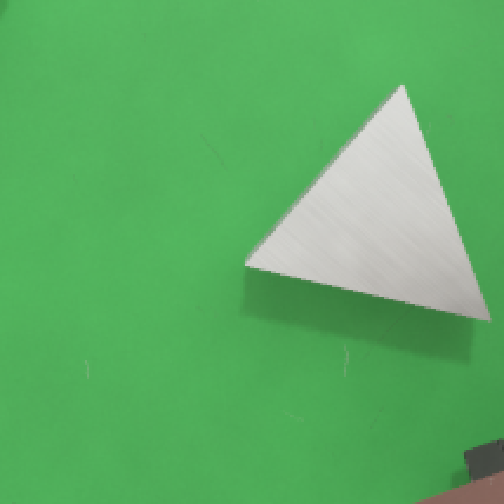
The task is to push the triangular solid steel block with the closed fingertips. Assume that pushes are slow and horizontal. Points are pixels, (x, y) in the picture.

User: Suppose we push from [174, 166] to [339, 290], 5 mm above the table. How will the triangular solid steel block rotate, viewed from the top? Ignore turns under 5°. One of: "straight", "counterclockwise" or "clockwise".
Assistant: counterclockwise
